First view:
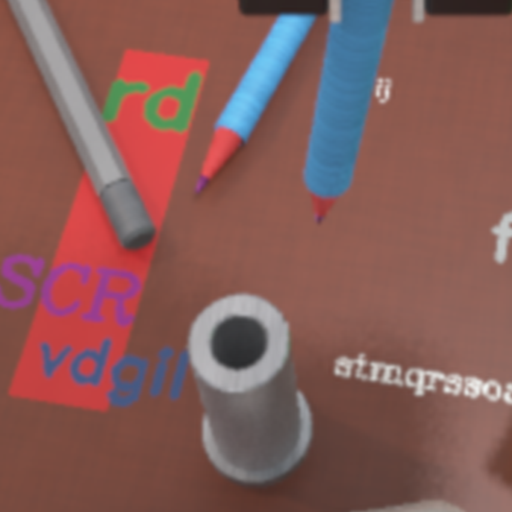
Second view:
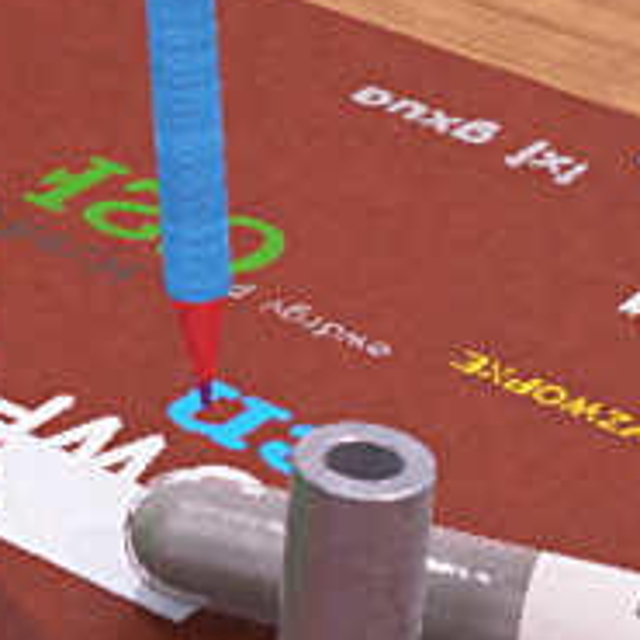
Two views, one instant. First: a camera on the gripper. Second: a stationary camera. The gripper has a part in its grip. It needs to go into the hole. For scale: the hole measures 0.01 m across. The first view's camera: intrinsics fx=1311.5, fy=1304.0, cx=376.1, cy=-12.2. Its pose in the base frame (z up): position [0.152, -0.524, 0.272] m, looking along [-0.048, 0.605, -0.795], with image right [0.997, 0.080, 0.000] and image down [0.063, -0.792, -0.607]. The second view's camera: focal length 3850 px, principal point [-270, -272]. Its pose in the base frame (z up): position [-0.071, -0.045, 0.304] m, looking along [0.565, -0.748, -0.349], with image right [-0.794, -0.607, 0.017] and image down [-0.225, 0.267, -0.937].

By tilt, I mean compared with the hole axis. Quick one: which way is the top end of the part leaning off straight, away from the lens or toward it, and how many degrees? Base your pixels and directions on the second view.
Away from the lens, 3°
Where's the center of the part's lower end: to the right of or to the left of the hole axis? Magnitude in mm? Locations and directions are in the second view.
20 mm left
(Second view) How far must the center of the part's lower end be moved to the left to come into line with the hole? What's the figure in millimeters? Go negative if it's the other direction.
-20
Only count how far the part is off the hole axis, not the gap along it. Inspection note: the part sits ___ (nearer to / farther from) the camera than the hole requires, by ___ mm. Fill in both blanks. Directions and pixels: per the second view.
Nearer to, 11 mm
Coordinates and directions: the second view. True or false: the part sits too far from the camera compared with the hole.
False
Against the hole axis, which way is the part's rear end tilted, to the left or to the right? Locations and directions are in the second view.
left
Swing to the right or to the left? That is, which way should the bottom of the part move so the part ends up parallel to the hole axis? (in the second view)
left
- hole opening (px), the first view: [238, 341]
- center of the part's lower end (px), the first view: [318, 221]
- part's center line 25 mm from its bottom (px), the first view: [333, 151]
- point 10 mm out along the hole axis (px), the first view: [233, 318]
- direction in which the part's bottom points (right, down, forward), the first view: [-0.13, 0.60, 0.79]
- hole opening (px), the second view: [364, 458]
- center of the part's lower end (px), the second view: [206, 408]
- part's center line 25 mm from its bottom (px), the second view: [194, 222]
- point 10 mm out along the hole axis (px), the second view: [370, 388]
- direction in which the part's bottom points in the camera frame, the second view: [0.09, 0.95, 0.28]
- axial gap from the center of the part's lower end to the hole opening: 11 mm
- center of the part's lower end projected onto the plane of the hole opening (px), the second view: [201, 487]
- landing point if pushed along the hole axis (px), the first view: [320, 249]
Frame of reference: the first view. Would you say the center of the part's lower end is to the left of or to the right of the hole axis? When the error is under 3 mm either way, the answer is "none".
right
